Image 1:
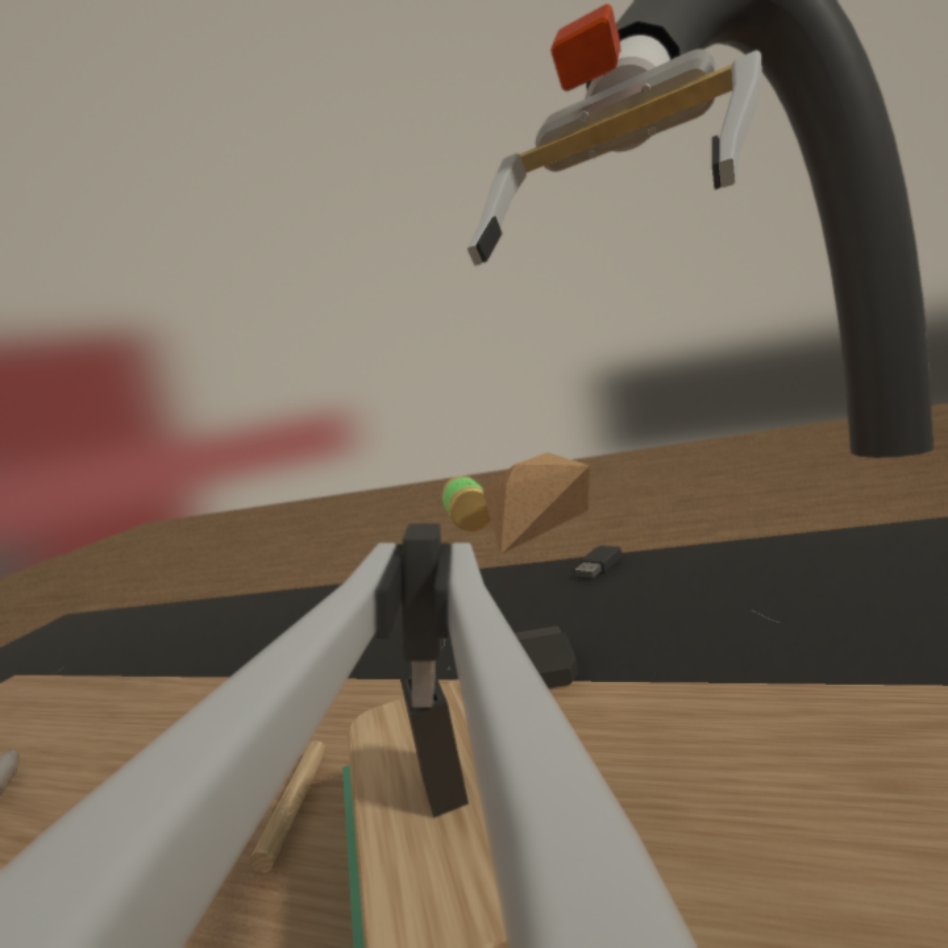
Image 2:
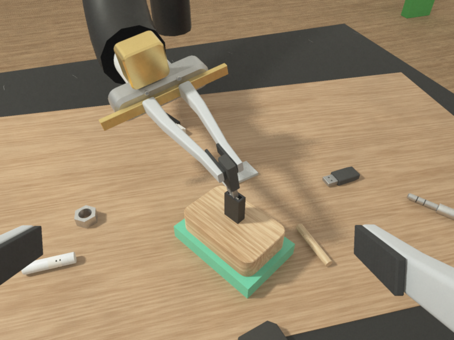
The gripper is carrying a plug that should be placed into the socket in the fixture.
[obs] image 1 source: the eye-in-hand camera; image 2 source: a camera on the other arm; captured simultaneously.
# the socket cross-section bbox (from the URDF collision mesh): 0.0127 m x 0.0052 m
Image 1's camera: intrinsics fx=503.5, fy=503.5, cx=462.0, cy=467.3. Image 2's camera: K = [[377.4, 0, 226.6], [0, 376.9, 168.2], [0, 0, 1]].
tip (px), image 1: (424, 692)
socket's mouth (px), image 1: (422, 689)
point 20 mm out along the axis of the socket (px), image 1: (406, 613)
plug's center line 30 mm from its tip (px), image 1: (422, 569)
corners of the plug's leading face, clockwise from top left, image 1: (417, 679), (435, 679), (432, 707), (412, 707)
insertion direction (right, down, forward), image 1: [0.18, 0.97, 0.16]
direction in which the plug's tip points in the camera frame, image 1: [0.00, 0.99, 0.12]
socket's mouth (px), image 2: (234, 195)
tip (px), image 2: (232, 192)
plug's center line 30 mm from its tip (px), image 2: (228, 169)
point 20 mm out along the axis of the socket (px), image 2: (235, 177)
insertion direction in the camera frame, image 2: [-0.01, 0.75, 0.67]
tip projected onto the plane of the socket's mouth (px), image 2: (232, 193)
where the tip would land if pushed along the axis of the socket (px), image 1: (424, 695)
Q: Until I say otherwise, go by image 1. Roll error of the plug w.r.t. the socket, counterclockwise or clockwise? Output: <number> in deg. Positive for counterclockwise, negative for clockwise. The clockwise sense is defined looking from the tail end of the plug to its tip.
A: -16
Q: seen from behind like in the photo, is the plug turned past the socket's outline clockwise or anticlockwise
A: clockwise
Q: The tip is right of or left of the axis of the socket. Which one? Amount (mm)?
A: right, 0.3 mm
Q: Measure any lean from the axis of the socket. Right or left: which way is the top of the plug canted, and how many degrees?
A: Right, 11 degrees
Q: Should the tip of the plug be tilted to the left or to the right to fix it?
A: The tip should be tilted to the right.
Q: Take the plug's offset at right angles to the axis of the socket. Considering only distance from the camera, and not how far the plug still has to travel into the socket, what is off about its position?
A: It is too close to the camera
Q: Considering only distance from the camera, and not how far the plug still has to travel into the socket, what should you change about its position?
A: Move it farther from the camera
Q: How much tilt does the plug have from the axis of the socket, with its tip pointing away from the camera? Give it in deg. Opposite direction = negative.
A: 0
